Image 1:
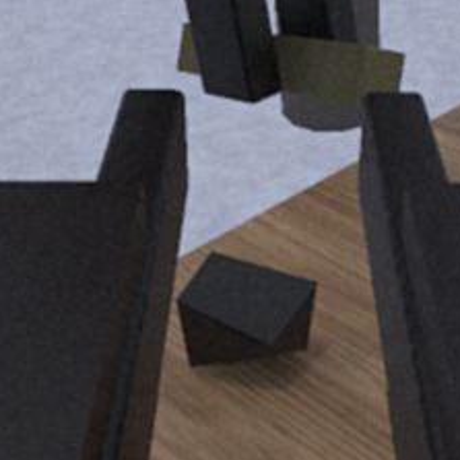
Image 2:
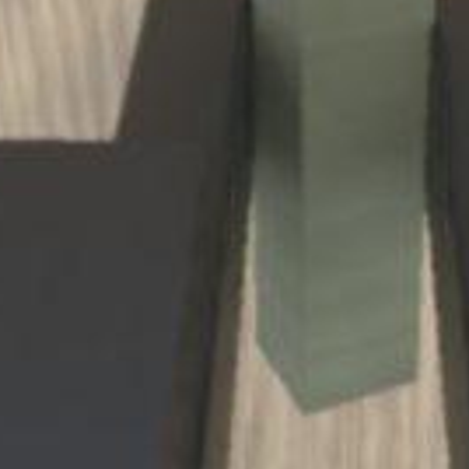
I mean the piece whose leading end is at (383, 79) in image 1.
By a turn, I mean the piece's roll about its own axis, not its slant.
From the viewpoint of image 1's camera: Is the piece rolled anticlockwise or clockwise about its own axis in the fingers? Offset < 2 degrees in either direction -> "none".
Clockwise
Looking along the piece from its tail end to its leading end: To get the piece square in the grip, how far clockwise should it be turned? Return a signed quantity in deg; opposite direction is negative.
24
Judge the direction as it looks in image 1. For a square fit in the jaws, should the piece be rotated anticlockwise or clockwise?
Anticlockwise
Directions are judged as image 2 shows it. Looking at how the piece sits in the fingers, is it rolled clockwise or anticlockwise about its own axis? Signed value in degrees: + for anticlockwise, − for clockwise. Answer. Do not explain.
24
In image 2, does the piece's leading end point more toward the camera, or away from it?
Away
